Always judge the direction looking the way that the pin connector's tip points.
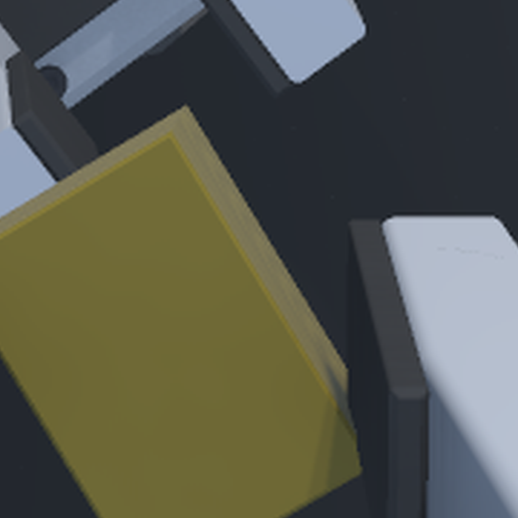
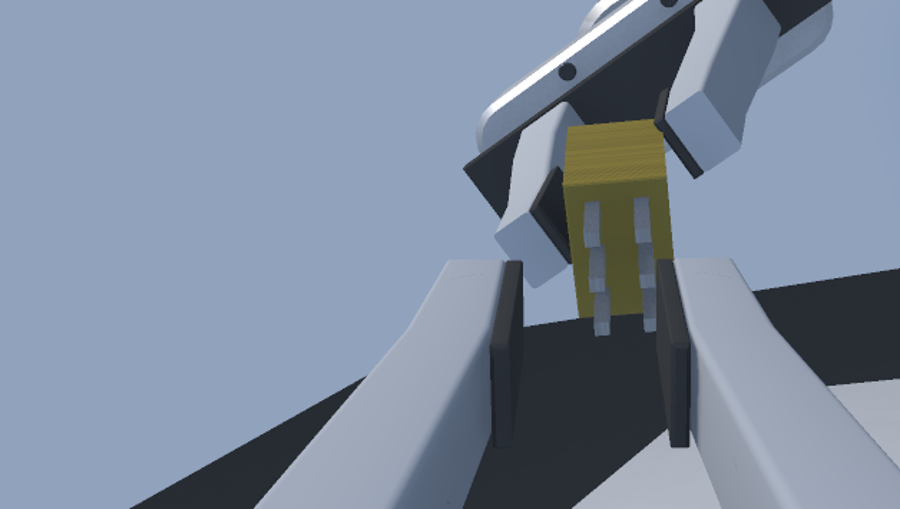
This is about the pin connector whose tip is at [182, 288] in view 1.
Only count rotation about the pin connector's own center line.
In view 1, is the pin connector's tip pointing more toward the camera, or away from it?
away
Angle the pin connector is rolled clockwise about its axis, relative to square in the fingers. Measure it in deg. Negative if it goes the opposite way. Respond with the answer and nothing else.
-30.8
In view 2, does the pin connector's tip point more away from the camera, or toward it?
toward
